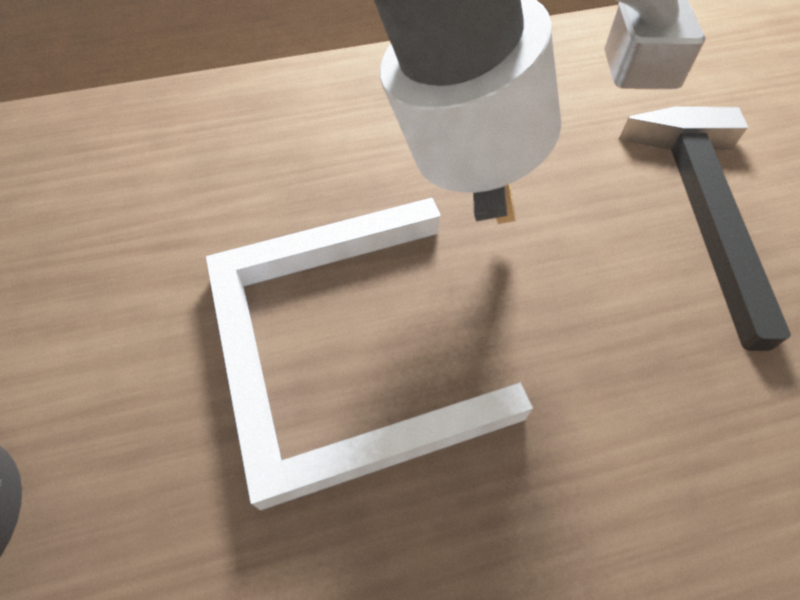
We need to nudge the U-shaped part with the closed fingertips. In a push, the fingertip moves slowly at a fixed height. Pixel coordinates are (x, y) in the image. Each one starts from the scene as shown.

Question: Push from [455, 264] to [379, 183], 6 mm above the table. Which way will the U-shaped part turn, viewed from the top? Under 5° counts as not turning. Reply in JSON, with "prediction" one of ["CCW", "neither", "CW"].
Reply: {"prediction": "CCW"}

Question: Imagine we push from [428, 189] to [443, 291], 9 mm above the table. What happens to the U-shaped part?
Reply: It slides, and turns clockwise by about 20° (seen from above).

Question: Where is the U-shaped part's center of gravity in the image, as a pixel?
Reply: [325, 343]

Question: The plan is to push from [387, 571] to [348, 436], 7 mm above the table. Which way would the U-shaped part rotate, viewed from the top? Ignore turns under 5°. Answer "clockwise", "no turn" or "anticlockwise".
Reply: no turn

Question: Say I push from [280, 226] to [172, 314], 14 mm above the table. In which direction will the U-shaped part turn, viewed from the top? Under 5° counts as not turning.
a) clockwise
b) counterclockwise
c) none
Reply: b

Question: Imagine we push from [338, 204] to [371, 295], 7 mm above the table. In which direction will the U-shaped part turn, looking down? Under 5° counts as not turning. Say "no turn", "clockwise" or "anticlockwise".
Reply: clockwise

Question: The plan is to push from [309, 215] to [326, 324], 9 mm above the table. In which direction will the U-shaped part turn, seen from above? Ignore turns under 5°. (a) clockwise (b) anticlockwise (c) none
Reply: c

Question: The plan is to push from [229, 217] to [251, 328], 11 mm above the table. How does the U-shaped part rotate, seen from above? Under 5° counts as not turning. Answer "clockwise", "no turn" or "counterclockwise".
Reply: counterclockwise

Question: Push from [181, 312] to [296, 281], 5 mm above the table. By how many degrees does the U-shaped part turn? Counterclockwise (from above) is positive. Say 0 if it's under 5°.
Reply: -21

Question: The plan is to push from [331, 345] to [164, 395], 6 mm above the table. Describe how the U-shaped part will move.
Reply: It slides along with almost no turn.

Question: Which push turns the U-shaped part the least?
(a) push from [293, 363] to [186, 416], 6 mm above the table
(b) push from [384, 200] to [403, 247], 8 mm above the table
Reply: (a)

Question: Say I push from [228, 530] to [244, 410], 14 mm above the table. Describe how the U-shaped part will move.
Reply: It slides along with almost no turn.

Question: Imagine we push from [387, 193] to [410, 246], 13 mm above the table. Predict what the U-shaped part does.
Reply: It slides, and turns clockwise by about 10° (seen from above).

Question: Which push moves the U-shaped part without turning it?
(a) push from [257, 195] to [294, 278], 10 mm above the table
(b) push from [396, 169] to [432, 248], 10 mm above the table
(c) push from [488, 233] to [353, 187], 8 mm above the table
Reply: (a)
